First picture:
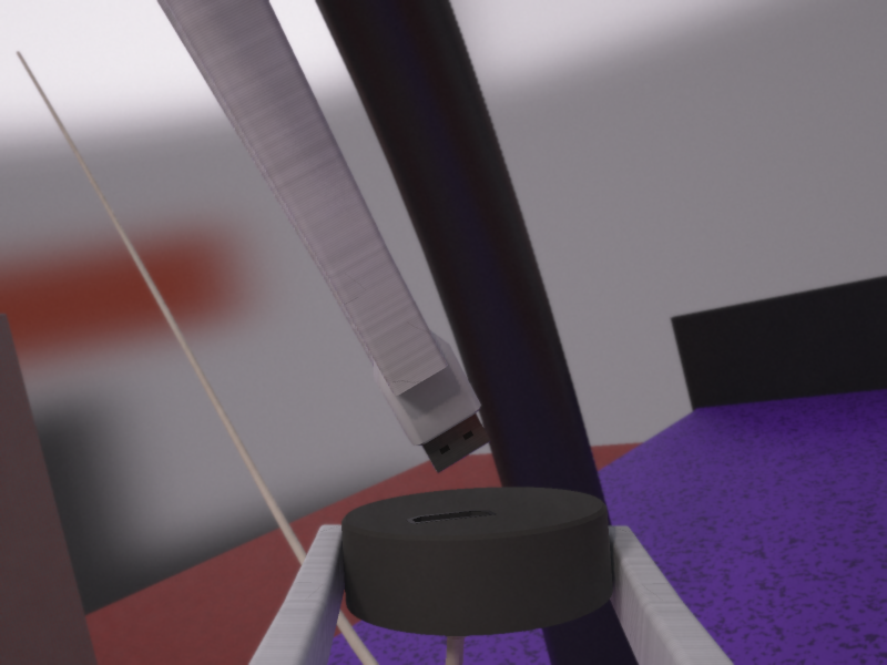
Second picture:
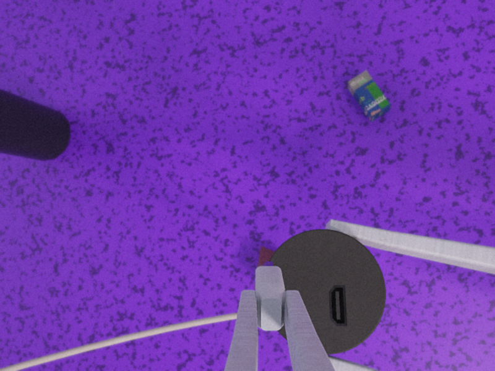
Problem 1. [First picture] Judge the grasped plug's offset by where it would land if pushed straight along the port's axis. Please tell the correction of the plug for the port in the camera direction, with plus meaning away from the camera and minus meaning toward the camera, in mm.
-30.1 mm

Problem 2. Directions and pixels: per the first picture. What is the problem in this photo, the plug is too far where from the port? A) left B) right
B

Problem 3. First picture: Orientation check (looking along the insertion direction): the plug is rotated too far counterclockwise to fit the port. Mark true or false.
False

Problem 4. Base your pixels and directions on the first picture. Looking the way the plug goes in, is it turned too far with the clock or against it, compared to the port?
With it

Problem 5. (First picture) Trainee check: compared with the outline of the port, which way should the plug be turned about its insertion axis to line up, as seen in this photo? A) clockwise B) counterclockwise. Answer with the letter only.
B

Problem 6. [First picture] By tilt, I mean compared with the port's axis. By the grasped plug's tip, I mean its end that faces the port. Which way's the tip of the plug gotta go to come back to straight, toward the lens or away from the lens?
Toward

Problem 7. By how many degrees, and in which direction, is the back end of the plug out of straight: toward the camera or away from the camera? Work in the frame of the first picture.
21.6°, toward the camera

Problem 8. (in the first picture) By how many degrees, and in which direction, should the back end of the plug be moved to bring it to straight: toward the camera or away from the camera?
21.6°, away from the camera

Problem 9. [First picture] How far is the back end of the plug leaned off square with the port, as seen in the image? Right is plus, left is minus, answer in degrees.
-22.8°

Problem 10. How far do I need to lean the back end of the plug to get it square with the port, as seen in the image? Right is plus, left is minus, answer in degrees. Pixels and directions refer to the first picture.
22.8°

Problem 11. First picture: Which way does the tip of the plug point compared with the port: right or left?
Right
